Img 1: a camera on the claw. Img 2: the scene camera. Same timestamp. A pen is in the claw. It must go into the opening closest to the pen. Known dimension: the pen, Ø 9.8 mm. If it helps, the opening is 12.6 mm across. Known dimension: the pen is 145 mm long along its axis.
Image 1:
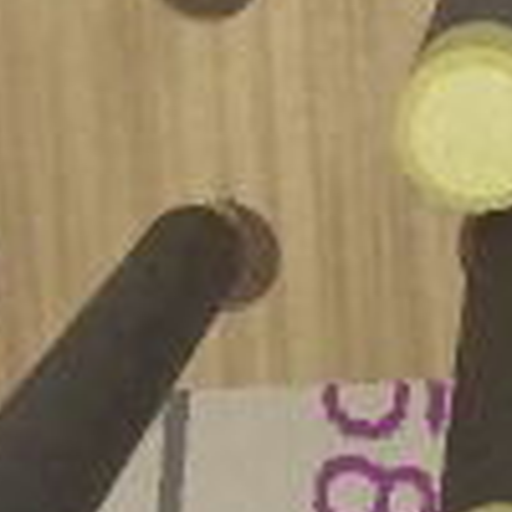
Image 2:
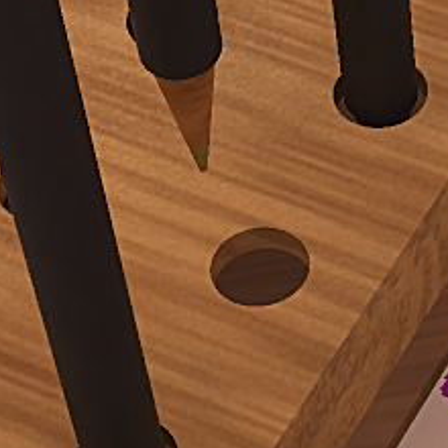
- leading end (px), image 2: (203, 168)
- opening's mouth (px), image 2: (260, 266)
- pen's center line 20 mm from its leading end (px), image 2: (183, 64)
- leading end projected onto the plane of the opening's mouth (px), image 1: (243, 182)
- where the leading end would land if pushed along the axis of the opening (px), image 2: (214, 229)
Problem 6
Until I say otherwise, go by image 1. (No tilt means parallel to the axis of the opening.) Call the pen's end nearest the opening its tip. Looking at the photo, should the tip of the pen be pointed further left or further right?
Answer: It should be pointed further left.
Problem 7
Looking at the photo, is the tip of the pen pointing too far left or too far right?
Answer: It's pointing too far right.
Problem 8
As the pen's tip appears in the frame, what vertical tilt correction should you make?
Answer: Tip tilted down
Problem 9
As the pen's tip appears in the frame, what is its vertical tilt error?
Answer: Tip tilted up
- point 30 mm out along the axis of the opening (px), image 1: (185, 320)
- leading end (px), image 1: (230, 202)
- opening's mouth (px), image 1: (223, 256)
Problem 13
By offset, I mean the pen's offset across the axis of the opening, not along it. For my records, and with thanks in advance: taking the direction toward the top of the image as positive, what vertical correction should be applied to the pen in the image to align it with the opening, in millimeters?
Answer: -8 mm
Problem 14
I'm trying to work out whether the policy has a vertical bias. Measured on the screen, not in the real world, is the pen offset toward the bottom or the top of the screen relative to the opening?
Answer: Top
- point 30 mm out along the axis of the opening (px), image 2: (232, 108)
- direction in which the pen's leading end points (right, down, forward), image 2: [0.04, 0.59, 0.81]
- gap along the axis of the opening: 12 mm
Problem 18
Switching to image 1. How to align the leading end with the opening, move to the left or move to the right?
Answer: left
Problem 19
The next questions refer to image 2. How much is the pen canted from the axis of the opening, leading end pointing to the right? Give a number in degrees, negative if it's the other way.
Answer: 0
